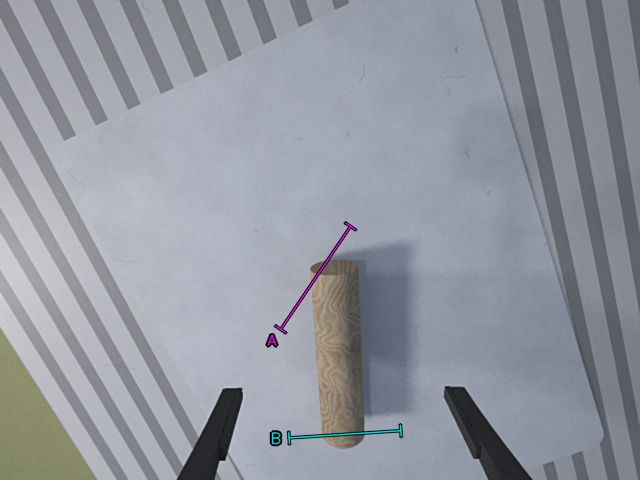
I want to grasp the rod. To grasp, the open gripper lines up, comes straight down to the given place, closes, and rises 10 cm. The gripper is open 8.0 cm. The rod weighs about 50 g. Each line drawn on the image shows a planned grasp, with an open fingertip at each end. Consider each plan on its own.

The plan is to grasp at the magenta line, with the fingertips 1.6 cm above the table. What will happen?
It slips out as the fingers close.

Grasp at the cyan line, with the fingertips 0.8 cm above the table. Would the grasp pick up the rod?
No.
